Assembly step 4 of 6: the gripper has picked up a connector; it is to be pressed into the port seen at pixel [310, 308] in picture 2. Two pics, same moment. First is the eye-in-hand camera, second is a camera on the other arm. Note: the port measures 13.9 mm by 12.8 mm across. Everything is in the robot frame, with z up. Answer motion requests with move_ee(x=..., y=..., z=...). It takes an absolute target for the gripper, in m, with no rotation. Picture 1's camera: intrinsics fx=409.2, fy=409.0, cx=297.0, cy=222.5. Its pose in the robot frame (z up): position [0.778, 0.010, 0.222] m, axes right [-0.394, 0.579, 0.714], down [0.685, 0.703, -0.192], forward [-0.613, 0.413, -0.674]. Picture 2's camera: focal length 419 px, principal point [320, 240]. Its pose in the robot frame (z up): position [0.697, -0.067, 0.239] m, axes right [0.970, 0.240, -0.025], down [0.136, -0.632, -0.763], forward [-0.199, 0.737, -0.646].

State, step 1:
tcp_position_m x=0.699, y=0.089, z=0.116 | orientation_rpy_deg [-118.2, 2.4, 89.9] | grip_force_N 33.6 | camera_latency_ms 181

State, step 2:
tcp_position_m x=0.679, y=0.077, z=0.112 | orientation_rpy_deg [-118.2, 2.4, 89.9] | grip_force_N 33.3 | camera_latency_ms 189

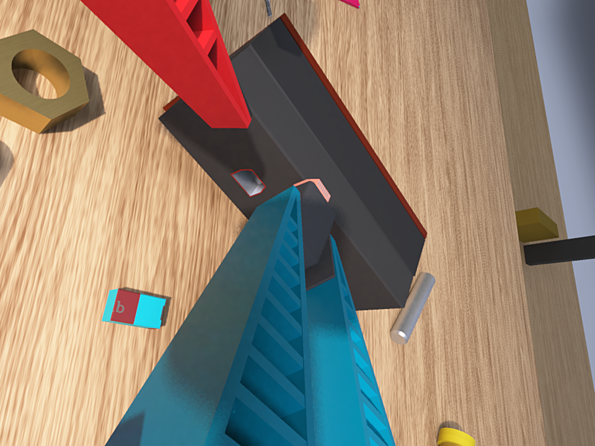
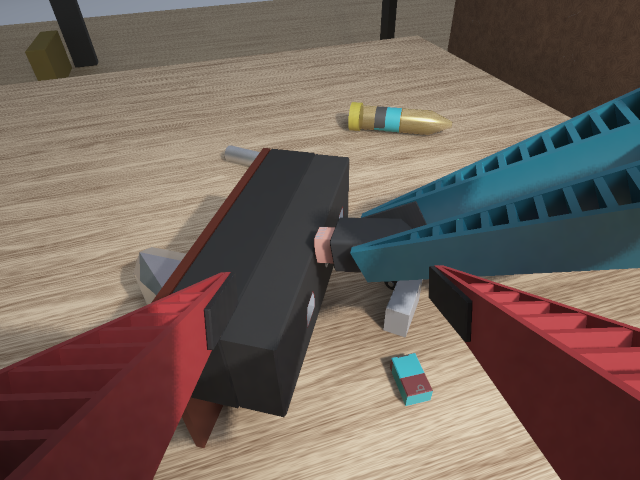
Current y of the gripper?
0.077 m
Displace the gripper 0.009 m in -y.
move_ee(x=0.679, y=0.068, z=0.112)
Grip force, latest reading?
33.3 N
